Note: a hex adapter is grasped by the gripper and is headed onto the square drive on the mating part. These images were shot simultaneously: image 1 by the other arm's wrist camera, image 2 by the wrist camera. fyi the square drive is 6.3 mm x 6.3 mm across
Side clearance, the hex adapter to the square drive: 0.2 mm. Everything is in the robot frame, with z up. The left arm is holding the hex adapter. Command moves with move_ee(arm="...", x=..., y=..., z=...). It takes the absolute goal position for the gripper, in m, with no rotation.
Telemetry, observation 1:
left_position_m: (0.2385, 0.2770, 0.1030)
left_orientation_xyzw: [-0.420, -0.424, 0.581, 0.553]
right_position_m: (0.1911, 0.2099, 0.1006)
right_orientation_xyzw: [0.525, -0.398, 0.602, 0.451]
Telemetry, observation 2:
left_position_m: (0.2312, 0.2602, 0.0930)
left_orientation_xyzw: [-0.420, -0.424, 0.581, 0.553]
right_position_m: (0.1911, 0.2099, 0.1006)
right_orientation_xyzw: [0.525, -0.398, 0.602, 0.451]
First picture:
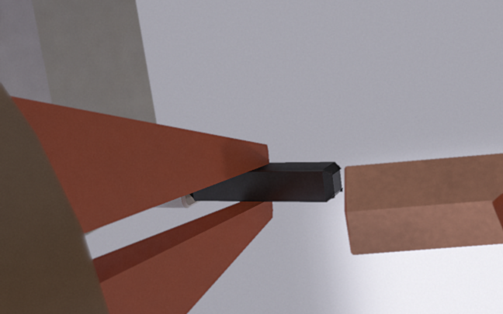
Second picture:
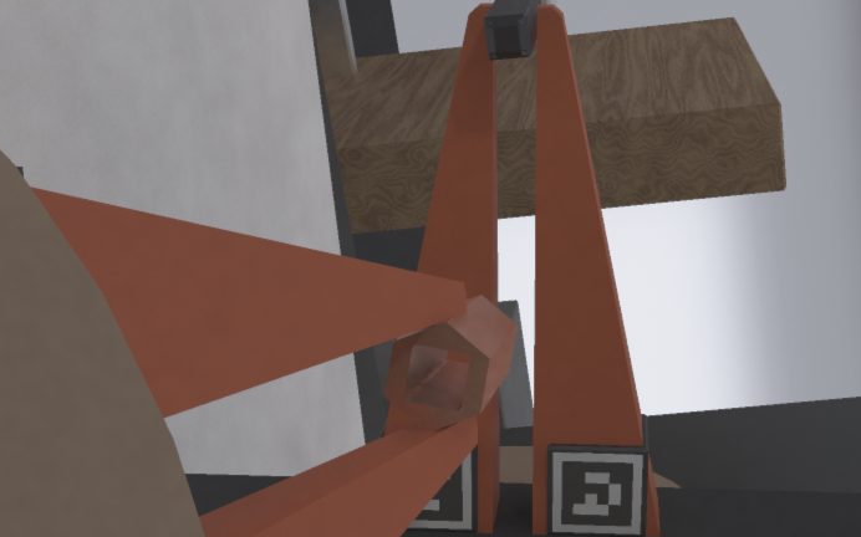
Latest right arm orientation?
[0.525, -0.398, 0.602, 0.451]
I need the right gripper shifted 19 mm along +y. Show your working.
Now at (0.1911, 0.2099, 0.1006)
Move by (0.0000, 0.0190, 0.0000)
x: 0.1911 + 0.0000 = 0.1911
y: 0.2099 + 0.0190 = 0.2289
z: 0.1006 + 0.0000 = 0.1006
Answer: move_ee(arm="right", x=0.1911, y=0.2289, z=0.1006)
